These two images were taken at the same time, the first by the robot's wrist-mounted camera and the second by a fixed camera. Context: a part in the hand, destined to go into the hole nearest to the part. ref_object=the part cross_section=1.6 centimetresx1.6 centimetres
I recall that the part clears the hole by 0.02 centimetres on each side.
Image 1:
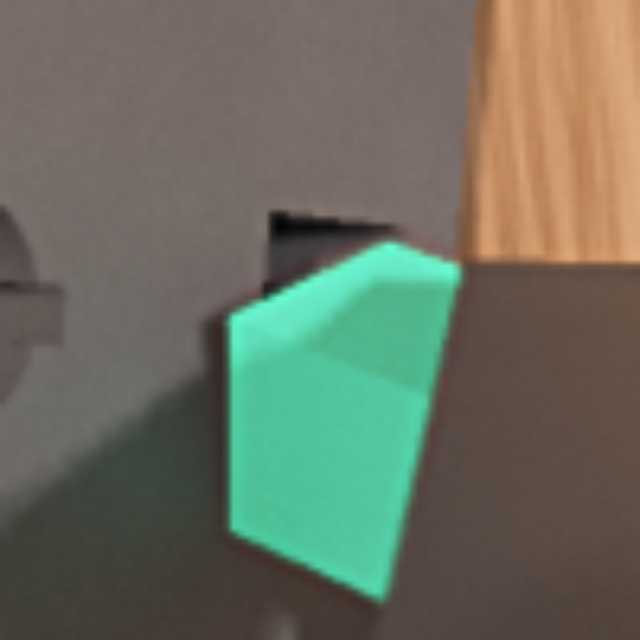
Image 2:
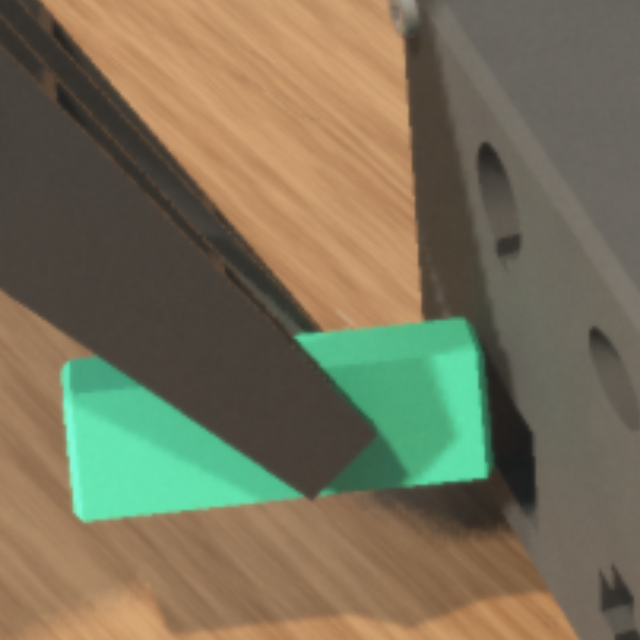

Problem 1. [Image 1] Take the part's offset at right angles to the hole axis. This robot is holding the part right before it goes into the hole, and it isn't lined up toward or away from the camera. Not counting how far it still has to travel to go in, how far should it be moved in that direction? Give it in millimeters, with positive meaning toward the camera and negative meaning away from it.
-6.4 mm
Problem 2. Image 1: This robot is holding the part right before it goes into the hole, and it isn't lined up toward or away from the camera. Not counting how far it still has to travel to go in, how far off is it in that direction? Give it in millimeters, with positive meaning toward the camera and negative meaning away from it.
+6.4 mm
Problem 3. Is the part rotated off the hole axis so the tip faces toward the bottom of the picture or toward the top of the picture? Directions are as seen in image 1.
Up
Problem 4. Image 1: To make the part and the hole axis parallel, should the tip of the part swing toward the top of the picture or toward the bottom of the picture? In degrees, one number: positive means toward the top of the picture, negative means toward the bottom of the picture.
-14
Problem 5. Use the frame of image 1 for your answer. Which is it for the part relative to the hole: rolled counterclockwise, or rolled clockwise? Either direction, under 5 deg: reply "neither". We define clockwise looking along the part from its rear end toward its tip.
Counterclockwise
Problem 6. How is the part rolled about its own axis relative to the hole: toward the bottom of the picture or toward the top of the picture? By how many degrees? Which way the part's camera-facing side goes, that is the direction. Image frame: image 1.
22 deg down
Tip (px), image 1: [299, 380]
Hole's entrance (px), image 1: [332, 335]
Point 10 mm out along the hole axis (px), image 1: [448, 343]
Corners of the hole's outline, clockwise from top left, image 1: [269, 210], [407, 227], [390, 451], [251, 449]
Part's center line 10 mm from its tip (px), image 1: [411, 426]
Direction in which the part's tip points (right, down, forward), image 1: [-0.72, -0.33, 0.61]
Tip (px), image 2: [483, 395]
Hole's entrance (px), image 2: [512, 446]
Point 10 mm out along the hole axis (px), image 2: [436, 467]
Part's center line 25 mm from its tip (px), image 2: [281, 417]
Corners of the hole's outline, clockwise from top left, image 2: [486, 357], [533, 433], [538, 536], [492, 459]
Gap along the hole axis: 2.4 mm
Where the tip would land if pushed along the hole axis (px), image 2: [500, 391]
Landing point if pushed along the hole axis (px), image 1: [272, 378]
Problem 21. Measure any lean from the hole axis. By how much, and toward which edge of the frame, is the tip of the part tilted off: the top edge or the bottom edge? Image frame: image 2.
9° toward the bottom edge
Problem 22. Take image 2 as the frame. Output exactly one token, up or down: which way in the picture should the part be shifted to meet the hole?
down
